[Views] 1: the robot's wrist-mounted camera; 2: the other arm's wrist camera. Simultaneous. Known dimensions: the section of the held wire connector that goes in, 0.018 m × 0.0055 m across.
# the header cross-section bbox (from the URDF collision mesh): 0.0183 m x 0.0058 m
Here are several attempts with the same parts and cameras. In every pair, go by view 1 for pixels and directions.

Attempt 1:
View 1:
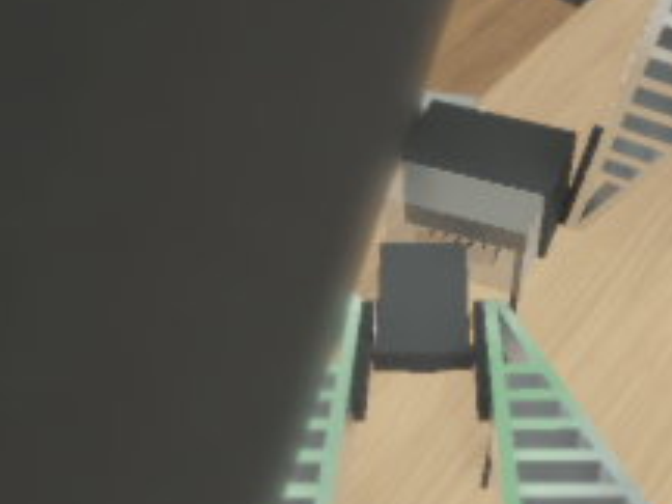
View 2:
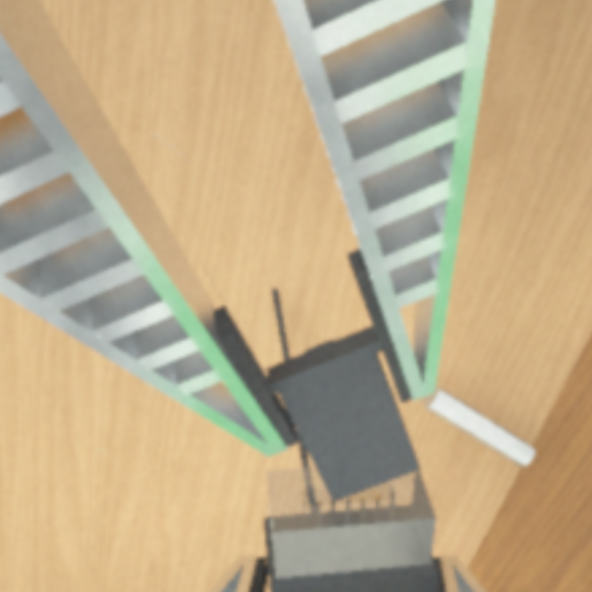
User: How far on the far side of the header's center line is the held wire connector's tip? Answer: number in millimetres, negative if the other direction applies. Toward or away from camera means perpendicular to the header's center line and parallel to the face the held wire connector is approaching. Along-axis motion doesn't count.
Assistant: -1.4
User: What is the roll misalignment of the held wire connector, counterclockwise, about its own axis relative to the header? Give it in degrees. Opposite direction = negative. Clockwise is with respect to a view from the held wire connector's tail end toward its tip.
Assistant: -0.3
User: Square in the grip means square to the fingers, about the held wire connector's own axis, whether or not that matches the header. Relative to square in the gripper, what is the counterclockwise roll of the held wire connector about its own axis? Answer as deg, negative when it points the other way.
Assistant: 0.0
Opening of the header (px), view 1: (453, 247)
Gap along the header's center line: 5.8 mm

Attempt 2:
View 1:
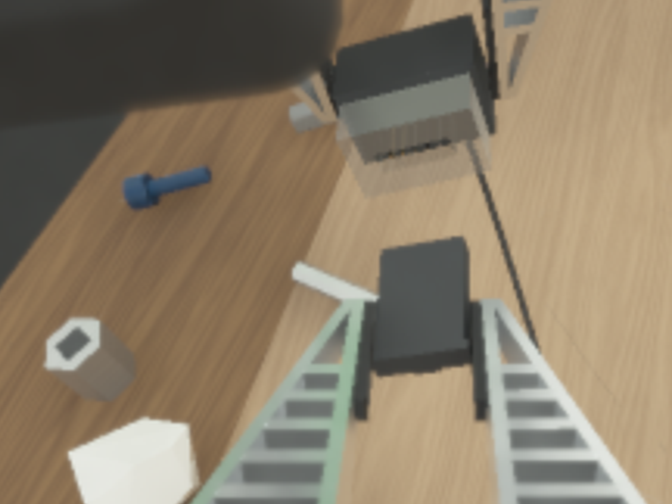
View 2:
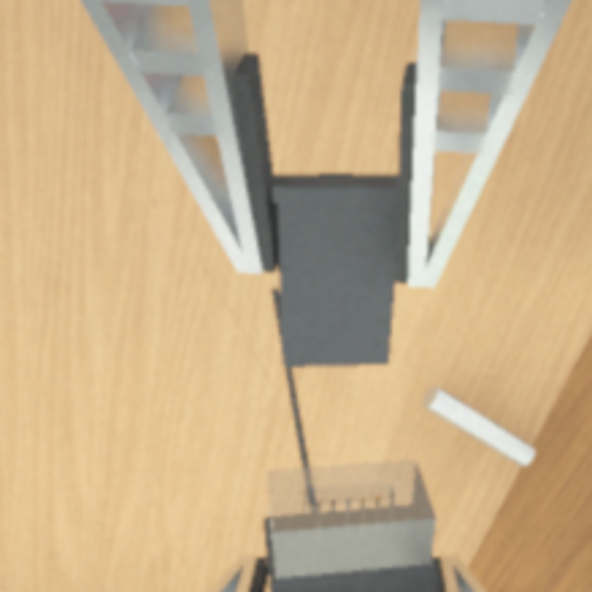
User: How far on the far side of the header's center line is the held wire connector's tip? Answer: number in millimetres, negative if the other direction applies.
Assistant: -1.4
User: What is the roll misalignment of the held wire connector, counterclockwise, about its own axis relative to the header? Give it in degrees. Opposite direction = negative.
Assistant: -1.4
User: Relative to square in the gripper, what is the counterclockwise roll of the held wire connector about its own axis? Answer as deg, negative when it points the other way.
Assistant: 15.3
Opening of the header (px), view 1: (415, 155)
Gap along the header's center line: 30.4 mm

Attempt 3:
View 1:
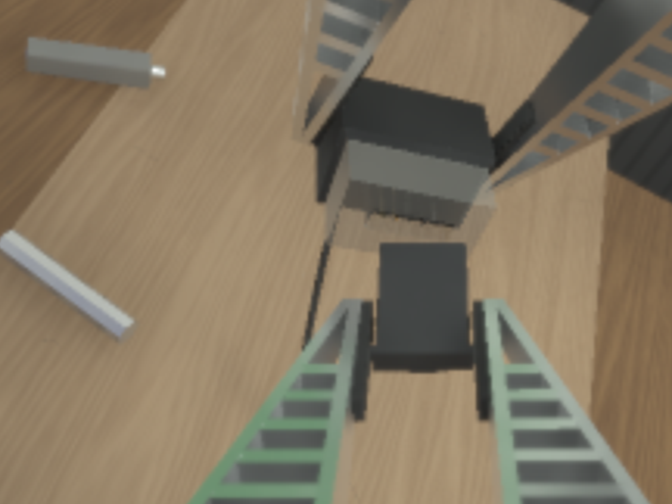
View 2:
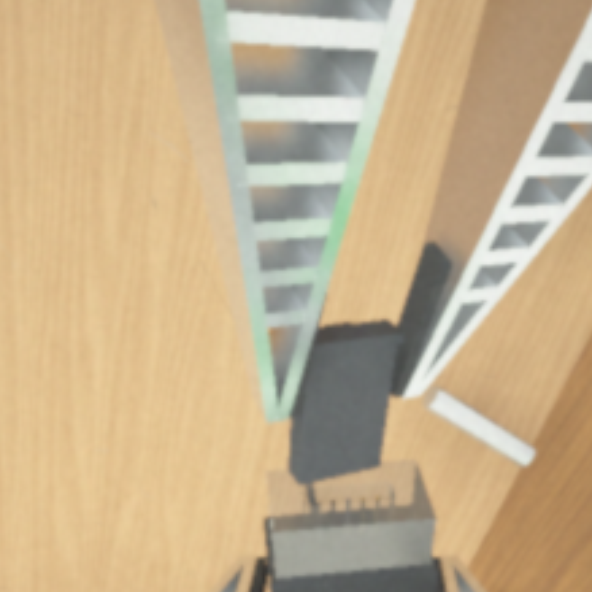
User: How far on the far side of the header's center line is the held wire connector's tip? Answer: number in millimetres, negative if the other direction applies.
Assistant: 1.9
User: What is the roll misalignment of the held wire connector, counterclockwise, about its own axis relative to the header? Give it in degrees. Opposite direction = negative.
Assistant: 20.3
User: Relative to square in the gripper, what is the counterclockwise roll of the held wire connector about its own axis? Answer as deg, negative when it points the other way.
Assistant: 0.0
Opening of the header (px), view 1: (410, 226)
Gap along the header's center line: 5.6 mm

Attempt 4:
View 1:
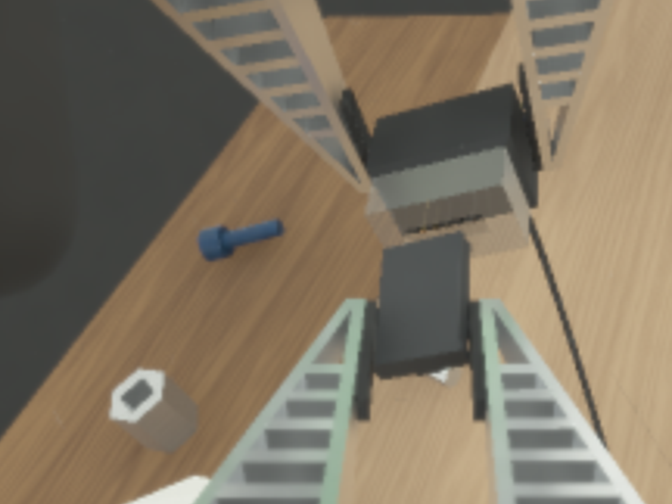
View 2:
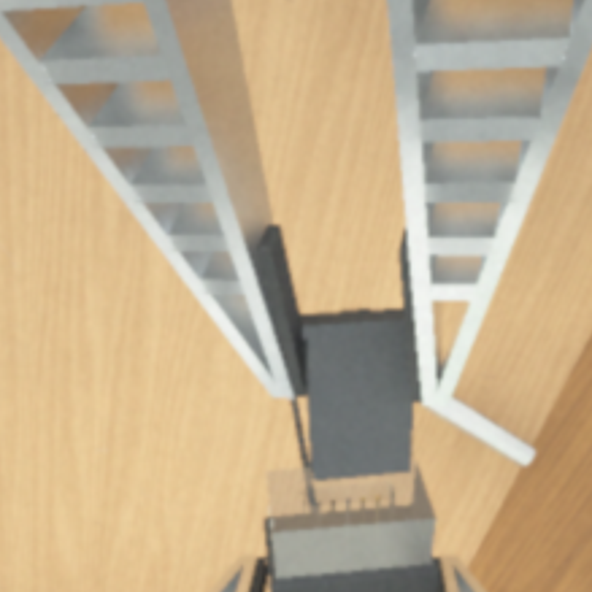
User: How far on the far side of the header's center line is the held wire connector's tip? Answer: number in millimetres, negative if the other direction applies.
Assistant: -5.9
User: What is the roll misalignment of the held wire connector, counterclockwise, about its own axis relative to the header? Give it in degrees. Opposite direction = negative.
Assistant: 2.2
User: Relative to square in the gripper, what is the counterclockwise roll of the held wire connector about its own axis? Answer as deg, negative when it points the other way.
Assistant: 23.5
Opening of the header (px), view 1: (447, 231)
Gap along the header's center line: 11.1 mm

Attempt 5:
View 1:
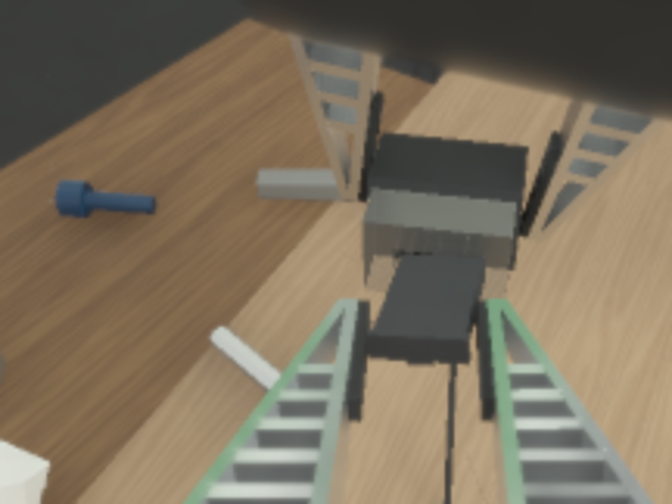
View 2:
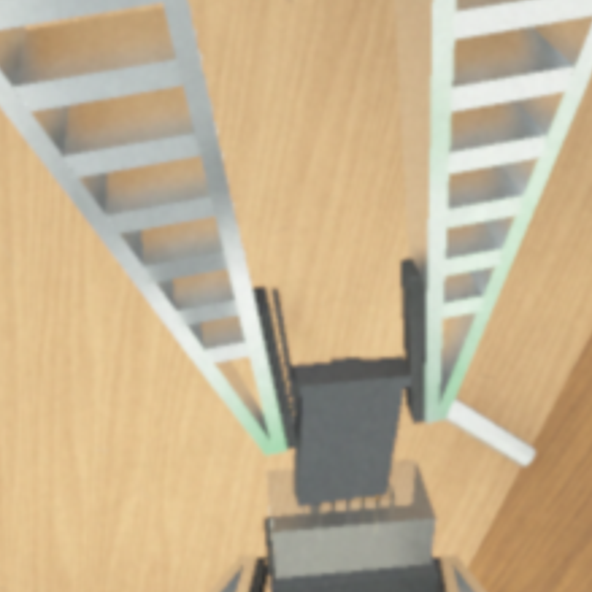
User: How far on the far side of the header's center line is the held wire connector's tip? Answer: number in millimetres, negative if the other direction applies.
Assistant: -2.2
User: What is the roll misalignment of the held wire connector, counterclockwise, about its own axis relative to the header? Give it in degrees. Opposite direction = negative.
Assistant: 7.4
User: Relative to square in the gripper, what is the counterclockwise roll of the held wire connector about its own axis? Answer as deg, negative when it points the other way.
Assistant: 4.5
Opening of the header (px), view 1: (435, 264)
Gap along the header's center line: 2.2 mm
